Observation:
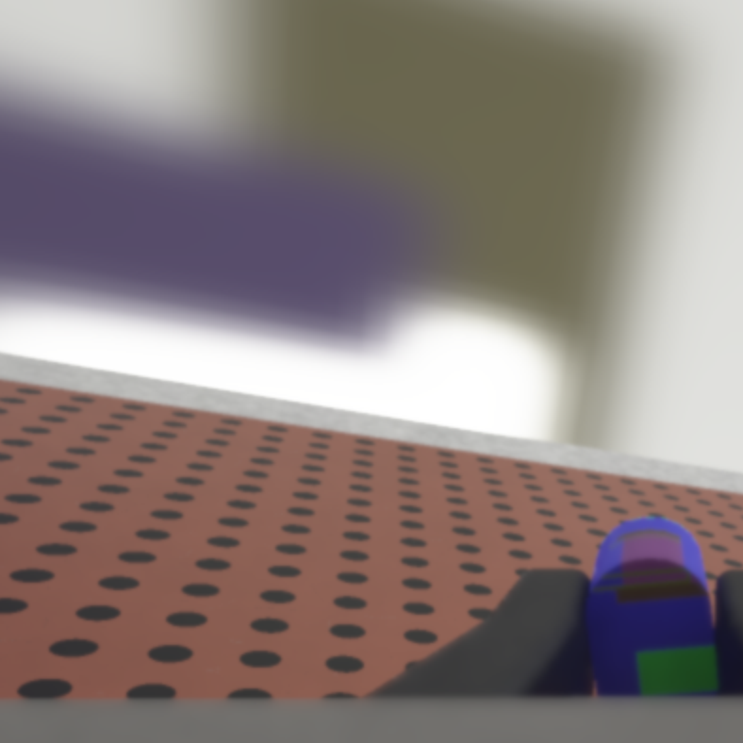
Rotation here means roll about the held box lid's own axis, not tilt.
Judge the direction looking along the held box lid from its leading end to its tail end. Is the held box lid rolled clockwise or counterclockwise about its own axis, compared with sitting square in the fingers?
Clockwise
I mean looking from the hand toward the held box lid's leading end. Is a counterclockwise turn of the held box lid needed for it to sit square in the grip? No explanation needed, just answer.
No
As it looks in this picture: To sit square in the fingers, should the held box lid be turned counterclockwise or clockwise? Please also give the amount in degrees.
Clockwise, 5 degrees
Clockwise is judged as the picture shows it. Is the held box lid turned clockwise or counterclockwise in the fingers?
Counterclockwise
